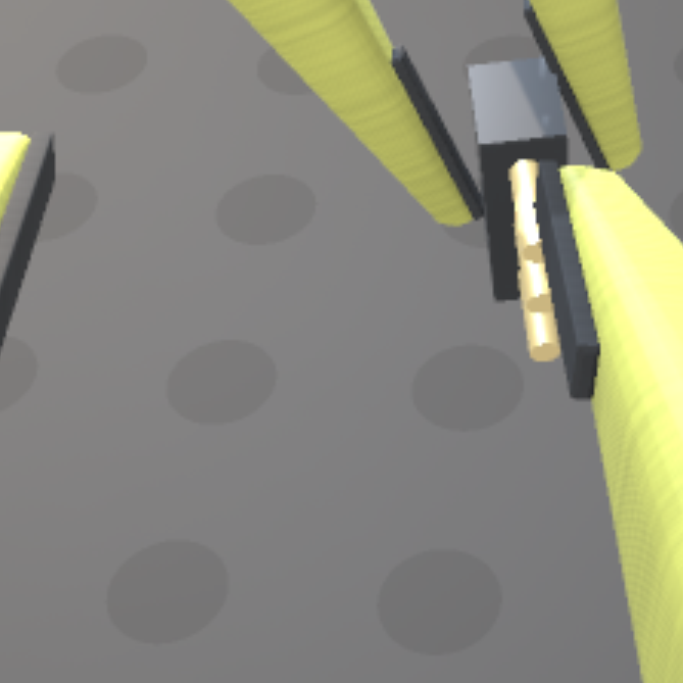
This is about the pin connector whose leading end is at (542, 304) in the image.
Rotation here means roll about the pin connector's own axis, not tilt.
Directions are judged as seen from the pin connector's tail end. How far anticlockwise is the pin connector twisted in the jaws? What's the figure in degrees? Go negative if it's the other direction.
19
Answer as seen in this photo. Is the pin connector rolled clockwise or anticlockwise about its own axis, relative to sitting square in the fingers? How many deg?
19° clockwise
